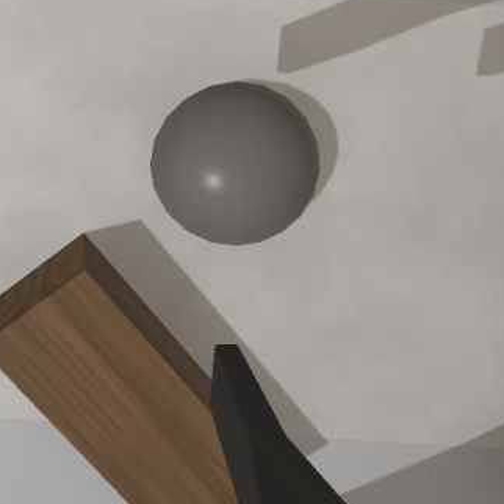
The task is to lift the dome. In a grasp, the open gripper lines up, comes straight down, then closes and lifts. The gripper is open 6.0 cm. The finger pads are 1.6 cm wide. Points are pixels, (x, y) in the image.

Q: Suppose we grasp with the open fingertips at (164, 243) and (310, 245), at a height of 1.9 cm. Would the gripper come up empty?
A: Yes
